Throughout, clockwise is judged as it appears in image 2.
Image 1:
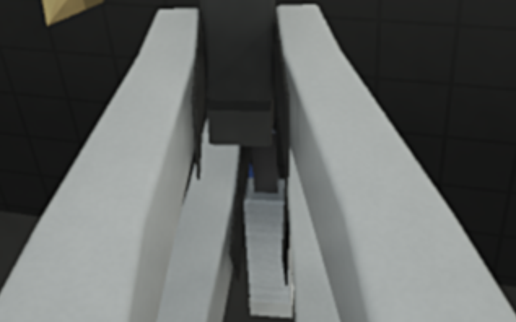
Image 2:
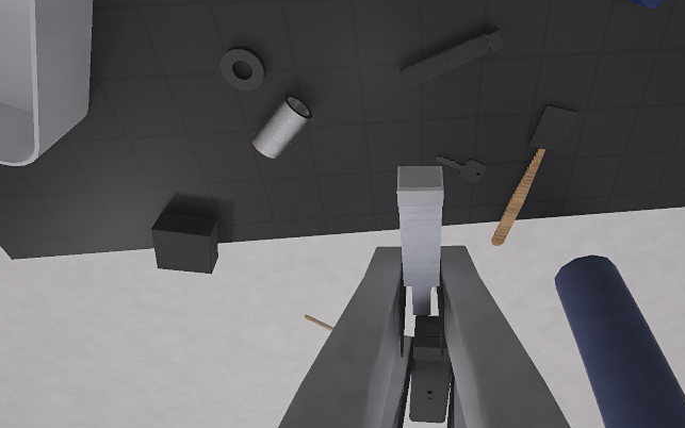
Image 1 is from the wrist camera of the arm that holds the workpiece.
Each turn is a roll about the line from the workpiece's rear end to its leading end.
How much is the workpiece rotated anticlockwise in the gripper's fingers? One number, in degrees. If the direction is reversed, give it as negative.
5
